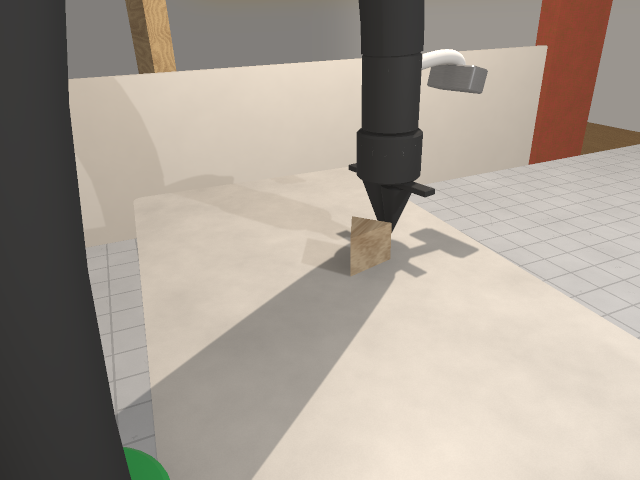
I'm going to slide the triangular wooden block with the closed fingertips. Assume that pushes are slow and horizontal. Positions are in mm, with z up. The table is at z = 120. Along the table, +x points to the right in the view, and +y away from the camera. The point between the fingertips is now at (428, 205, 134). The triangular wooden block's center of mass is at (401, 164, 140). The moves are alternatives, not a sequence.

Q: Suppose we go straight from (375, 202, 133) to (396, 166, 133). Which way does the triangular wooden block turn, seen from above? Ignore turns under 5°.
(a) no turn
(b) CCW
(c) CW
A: c

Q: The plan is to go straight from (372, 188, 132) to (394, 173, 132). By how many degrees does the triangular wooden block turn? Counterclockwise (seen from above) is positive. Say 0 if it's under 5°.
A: -28

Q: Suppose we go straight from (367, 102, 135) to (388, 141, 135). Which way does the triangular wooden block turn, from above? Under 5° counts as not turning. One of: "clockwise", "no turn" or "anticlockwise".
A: no turn

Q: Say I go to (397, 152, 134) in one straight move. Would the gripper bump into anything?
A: Yes
